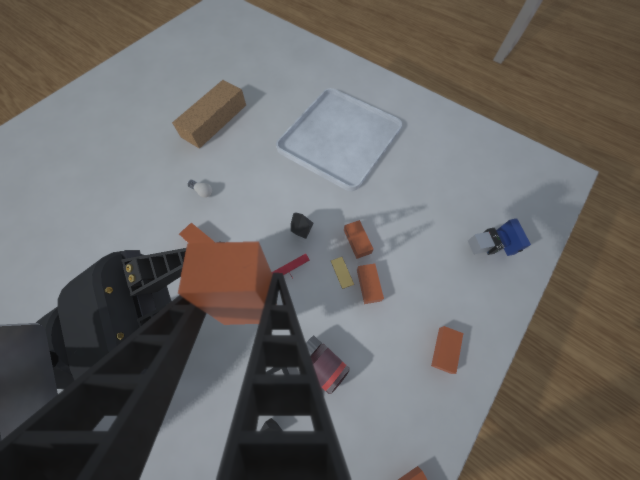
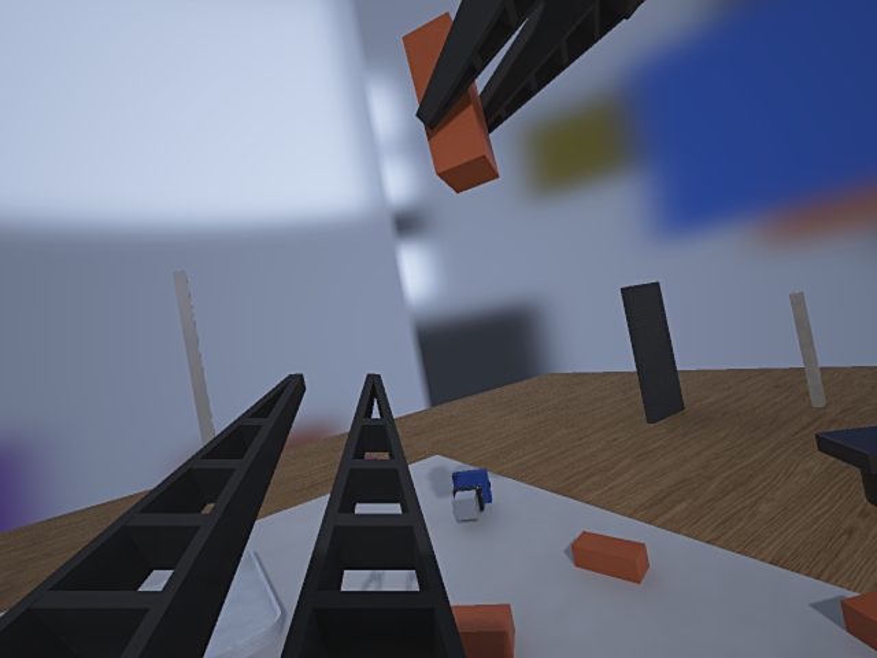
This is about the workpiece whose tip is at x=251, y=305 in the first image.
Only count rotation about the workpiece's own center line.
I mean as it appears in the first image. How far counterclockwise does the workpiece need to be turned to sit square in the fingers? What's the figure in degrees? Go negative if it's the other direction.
-2
